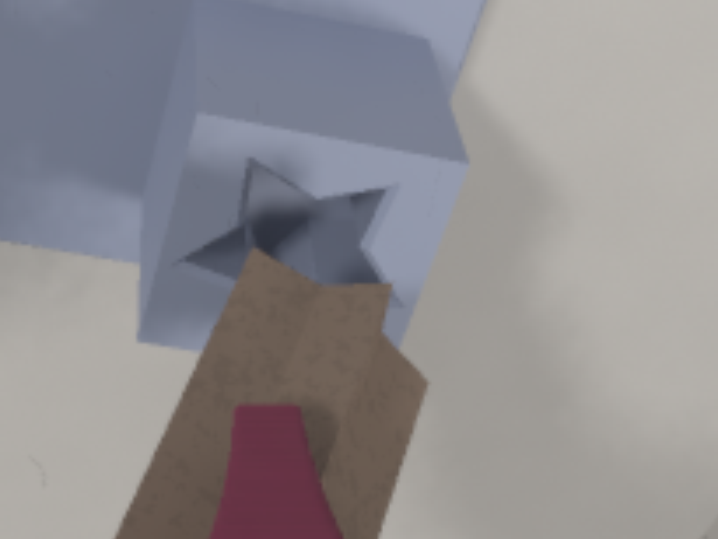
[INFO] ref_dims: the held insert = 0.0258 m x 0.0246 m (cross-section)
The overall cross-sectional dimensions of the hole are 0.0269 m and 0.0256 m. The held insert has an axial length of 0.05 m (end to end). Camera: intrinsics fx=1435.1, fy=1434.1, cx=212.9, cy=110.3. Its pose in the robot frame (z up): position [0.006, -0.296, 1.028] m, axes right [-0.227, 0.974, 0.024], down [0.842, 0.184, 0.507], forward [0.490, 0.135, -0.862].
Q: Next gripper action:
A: Swing the held insert's back end 23° to the right and 9° toward the viewer, pivoting on its tip. Roll it 13° clockwise, as seen from its back end. Shift the held insert 1.8 mm to the left and 1.1 mm away from the viewer. Then guide it straight in.
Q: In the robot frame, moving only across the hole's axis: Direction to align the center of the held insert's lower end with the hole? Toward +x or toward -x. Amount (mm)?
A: +x, 1.7 mm
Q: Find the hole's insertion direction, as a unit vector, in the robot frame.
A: [0.00, 0.00, -1.00]
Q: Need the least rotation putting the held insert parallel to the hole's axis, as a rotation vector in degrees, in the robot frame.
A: [-19, -16, 0]
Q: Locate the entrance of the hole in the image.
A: x=297, y=256
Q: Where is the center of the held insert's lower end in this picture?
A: x=321, y=325
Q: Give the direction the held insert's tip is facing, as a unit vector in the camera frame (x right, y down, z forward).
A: [0.35, -0.64, 0.69]
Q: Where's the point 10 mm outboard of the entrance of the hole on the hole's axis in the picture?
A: x=303, y=306
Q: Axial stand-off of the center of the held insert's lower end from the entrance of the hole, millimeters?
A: 15.3 mm
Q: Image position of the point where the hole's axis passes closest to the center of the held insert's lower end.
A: x=307, y=335
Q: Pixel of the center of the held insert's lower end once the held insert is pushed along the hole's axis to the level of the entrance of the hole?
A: x=310, y=246
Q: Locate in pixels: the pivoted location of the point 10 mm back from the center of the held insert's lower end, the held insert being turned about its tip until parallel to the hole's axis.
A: x=330, y=384
